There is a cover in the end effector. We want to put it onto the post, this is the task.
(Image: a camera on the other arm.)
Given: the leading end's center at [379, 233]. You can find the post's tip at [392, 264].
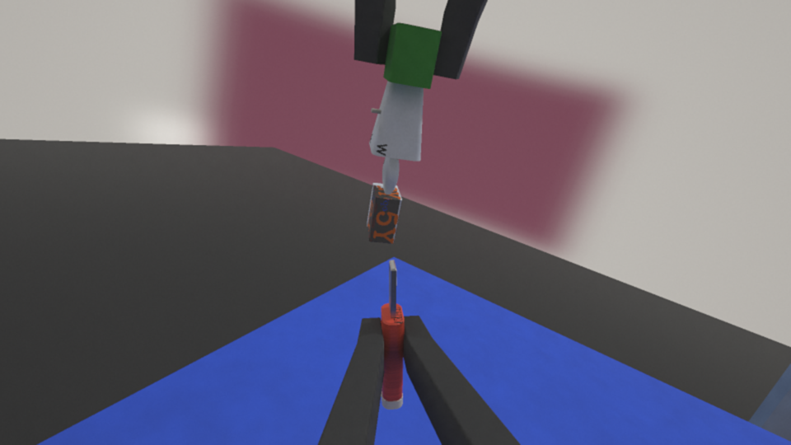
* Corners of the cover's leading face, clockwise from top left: [366, 223], [389, 225], [394, 244], [368, 241]
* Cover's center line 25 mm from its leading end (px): [390, 173]
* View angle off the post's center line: 63°
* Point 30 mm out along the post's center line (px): [393, 186]
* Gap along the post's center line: 7.8 mm
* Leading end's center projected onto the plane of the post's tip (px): [379, 251]
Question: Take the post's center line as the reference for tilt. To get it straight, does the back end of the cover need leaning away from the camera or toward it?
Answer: Away from the camera
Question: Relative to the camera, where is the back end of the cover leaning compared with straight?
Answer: Toward the camera
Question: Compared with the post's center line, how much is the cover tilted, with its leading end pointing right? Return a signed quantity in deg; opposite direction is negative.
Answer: -9
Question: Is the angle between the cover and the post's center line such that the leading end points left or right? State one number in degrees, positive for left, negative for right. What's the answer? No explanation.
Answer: 9
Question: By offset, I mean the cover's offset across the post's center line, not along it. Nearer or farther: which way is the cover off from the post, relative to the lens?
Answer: Farther
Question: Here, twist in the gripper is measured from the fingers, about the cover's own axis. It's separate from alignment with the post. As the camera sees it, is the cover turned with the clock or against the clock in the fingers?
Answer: against
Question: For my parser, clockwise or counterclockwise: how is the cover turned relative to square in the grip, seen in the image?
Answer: counterclockwise
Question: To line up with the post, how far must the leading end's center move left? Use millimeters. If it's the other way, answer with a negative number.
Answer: -5.1
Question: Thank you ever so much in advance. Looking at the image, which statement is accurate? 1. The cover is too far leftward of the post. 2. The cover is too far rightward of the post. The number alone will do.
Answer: 1
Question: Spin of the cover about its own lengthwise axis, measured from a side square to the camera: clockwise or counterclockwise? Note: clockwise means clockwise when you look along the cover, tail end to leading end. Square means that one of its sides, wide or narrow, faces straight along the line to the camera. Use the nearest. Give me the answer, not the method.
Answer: Counterclockwise
